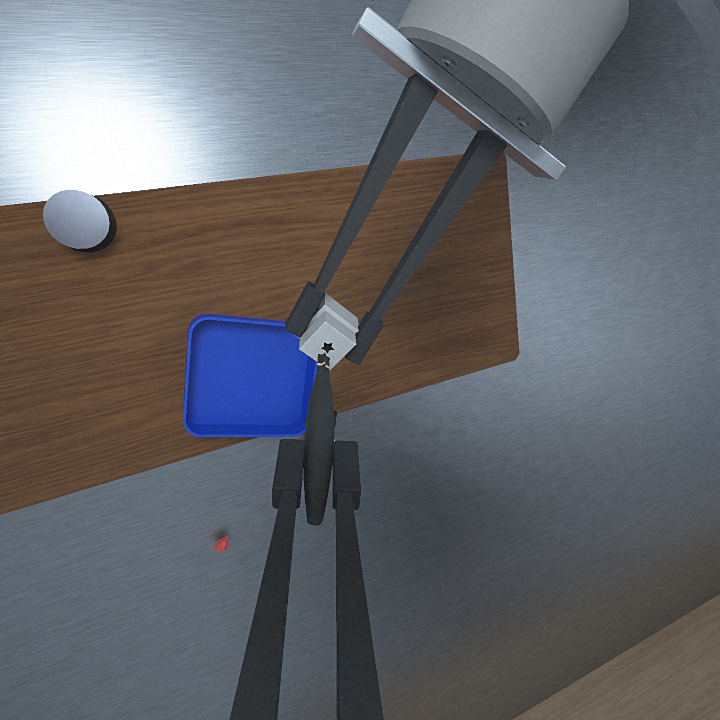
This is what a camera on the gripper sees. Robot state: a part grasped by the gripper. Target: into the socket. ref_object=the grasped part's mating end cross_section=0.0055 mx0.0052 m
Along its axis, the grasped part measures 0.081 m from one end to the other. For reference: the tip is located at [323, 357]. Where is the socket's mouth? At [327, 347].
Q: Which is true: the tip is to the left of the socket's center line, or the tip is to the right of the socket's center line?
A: left

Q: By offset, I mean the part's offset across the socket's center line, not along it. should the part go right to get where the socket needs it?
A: yes

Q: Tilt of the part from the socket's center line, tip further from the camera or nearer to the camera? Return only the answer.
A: nearer

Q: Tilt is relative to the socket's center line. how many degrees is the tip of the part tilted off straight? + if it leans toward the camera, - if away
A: +5°

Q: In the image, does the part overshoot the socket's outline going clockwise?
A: No.

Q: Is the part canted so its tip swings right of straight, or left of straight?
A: Right

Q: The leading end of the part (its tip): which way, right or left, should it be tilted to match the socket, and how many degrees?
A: Left, 2°

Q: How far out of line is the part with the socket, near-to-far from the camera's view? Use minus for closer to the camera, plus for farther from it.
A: +4 mm

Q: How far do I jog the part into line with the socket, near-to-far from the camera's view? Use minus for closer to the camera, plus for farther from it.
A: -4 mm
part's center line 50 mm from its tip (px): [318, 442]
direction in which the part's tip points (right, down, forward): [-0.04, -0.61, 0.79]
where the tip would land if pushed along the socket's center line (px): [323, 355]
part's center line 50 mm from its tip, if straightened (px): [322, 433]
